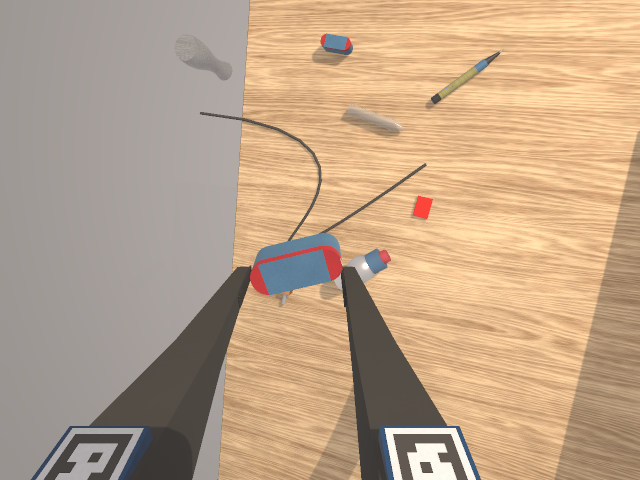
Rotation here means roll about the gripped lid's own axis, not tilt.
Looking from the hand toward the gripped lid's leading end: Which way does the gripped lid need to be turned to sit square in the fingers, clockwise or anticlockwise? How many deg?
15° clockwise
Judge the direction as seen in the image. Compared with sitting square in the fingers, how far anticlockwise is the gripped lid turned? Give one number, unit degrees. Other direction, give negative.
15
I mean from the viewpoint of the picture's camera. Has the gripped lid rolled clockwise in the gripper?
no
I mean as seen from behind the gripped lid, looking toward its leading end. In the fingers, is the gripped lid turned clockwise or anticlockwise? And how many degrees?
15° anticlockwise
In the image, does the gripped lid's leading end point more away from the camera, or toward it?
away
